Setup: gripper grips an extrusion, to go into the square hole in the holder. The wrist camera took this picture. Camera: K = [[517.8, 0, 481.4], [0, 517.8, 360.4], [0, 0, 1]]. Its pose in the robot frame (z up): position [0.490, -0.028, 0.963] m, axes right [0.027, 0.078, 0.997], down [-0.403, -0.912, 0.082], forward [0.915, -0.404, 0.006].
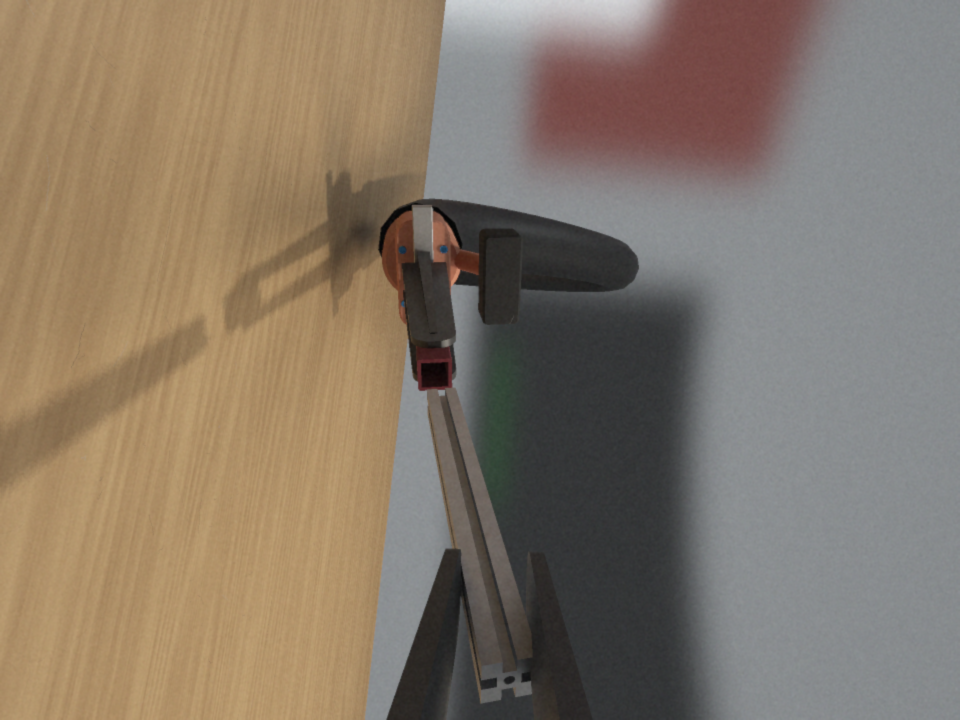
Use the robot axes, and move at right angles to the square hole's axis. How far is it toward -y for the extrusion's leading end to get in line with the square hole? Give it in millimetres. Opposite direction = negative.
-2
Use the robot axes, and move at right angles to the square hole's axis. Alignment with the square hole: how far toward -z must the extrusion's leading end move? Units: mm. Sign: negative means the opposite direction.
1
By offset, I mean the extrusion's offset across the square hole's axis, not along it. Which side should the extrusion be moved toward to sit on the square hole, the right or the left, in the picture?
left
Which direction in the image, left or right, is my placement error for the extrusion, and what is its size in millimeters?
Right, 1 mm
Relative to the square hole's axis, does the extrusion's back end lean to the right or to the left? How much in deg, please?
right, 3°
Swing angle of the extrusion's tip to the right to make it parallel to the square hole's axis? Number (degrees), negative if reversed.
3
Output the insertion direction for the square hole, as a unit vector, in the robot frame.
[0.99, 0.00, -0.16]
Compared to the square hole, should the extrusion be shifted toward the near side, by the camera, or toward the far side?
Toward the near side, 2 mm.
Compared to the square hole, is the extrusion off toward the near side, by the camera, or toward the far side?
Toward the far side, 2 mm.
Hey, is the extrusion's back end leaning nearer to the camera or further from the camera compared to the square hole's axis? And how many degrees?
0°
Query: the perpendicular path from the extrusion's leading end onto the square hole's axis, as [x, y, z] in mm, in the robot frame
[-0.2, 1.7, -1.4]
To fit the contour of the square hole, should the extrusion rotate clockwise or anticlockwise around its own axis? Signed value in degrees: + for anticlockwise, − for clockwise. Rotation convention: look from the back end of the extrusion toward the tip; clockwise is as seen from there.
0
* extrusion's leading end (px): (441, 401)
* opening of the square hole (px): (434, 374)
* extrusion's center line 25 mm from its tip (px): (451, 440)
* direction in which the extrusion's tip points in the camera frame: [-0.19, -0.41, 0.89]
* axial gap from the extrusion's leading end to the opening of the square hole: 18 mm
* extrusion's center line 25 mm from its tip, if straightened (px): (446, 440)
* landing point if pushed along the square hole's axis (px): (438, 378)
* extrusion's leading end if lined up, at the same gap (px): (437, 396)
